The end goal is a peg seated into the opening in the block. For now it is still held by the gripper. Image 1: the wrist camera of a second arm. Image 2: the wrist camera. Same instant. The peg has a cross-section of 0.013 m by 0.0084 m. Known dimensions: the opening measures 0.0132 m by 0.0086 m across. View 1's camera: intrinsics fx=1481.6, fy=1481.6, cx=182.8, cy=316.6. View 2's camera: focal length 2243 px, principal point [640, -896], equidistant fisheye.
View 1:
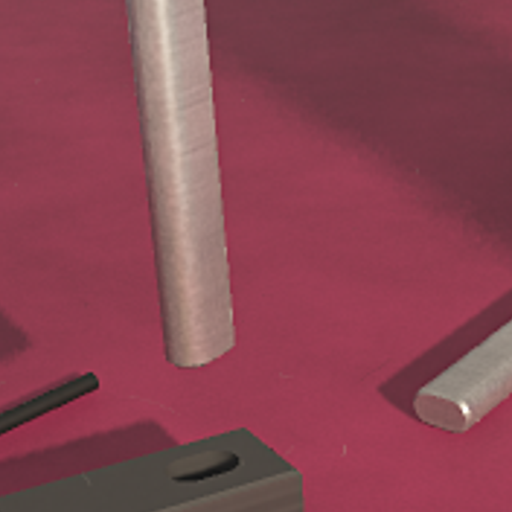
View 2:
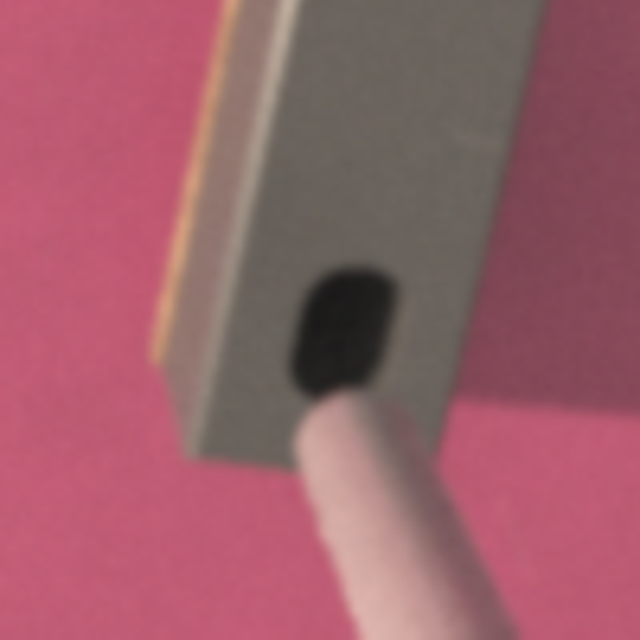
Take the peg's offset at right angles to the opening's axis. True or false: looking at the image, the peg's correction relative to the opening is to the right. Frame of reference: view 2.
True

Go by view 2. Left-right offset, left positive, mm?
2.5 mm

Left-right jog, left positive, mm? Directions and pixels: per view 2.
-2.5 mm

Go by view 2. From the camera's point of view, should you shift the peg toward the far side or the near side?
The far side

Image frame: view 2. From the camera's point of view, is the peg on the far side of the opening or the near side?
The near side

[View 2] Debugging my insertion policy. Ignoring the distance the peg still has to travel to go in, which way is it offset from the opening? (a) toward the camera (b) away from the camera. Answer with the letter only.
a

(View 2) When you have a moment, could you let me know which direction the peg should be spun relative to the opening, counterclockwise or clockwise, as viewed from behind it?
Clockwise

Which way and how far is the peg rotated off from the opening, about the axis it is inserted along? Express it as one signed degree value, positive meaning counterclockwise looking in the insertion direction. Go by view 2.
+26°

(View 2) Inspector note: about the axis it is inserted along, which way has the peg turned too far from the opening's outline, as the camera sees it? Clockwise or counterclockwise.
counterclockwise
